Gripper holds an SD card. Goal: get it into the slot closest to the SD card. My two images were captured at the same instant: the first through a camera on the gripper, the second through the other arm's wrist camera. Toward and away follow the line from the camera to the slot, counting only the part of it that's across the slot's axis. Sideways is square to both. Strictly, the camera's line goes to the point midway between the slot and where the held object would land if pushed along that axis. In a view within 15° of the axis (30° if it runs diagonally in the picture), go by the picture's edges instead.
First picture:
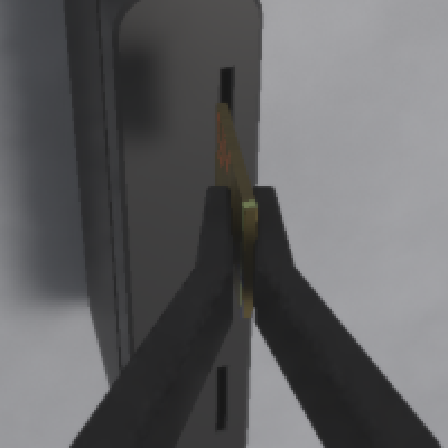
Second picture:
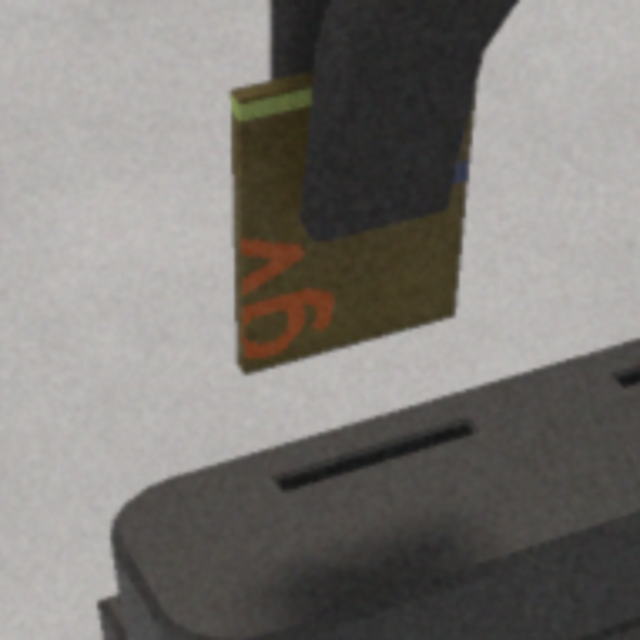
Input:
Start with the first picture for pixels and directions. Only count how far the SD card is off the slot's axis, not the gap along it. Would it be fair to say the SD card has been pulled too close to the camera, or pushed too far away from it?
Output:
pulled

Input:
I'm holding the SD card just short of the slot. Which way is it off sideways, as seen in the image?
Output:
Left.

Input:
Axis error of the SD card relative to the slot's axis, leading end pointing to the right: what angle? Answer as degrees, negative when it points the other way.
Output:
+7

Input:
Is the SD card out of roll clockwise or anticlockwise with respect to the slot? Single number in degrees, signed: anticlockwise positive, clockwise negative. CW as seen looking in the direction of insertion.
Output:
0

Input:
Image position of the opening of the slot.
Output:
[226, 118]

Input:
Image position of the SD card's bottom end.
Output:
[220, 154]

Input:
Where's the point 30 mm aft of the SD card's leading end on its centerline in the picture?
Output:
[247, 258]

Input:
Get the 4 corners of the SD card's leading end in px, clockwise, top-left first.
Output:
[215, 102], [227, 101], [225, 203], [214, 204]

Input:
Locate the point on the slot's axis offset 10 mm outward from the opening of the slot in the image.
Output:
[240, 143]

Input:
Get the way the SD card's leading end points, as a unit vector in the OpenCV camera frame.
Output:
[-0.13, -0.52, 0.84]

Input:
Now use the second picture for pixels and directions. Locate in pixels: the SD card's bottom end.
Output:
[347, 341]

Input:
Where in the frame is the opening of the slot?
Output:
[377, 454]

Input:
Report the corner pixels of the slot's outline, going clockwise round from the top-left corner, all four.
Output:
[275, 477], [466, 419], [476, 430], [284, 489]

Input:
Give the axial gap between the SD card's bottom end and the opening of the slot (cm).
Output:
2.17 cm

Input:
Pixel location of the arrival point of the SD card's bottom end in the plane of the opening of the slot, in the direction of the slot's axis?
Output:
[354, 506]

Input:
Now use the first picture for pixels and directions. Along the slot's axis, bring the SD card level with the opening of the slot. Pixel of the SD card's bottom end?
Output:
[191, 97]

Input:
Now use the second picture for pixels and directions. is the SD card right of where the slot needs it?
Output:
no
